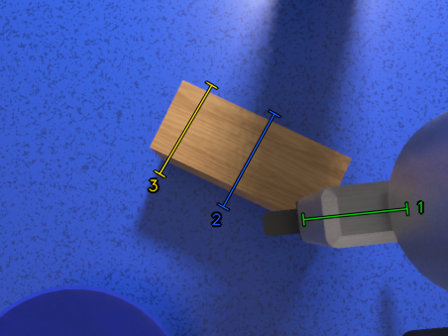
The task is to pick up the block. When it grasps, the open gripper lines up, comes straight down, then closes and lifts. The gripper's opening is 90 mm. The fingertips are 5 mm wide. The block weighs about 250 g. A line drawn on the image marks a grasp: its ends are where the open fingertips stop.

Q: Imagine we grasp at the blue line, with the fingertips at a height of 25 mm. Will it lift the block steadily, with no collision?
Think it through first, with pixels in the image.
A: Open fingertips: (223, 206) and (274, 113)
Way in: clear.
The fingers overlap it by 24 mm from their tips.
Width at the pads: 58 mm
Once gripped, the pads press on it head-on.
Weight: about 250 g
Center of mass: (248, 158), 1 mm horizontally from the middle of where it's gripped
The pads can hold that.
Answer: Yes
